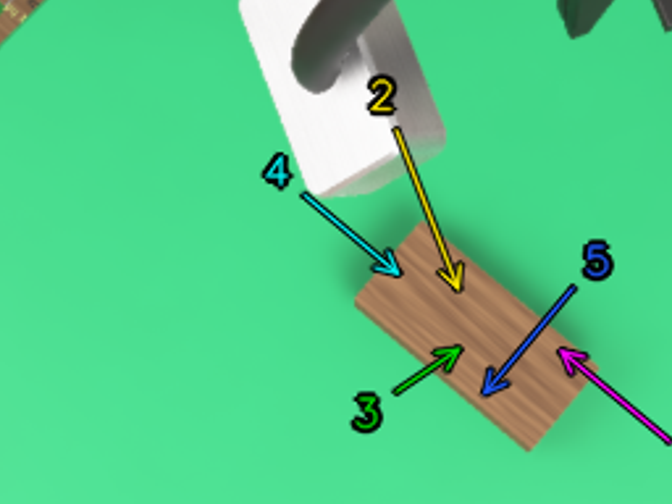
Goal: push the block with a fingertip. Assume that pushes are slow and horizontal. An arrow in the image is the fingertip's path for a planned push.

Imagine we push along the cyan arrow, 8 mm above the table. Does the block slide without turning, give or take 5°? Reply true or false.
true
